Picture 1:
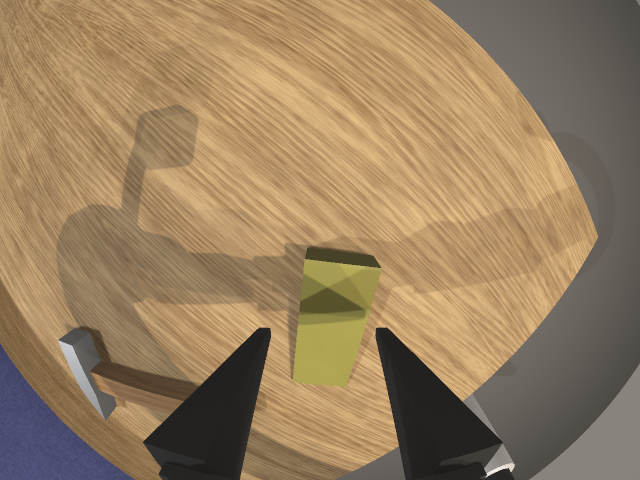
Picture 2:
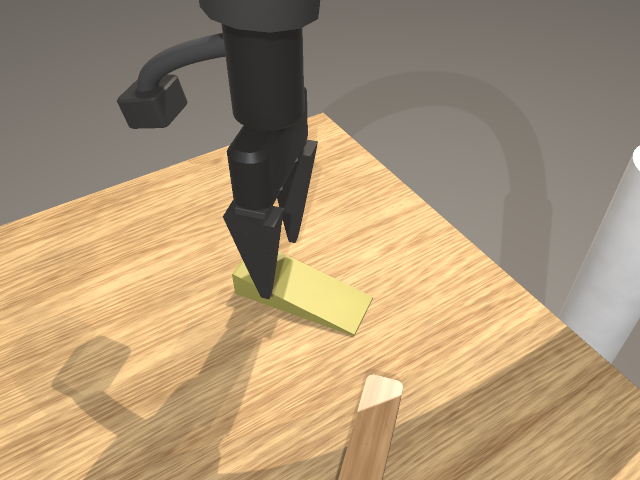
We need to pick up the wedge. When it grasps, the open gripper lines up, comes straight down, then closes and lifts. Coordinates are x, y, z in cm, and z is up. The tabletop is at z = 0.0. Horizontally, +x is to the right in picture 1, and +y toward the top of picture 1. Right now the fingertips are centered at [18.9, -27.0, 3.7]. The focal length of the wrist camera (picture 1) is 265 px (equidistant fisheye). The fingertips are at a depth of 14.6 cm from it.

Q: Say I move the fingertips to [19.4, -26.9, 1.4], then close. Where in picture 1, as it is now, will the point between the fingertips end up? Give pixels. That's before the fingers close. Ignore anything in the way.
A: [330, 311]

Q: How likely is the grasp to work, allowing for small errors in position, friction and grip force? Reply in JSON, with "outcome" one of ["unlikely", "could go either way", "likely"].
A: {"outcome": "likely"}

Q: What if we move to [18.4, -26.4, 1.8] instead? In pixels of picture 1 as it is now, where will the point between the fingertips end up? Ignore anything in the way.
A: [314, 308]
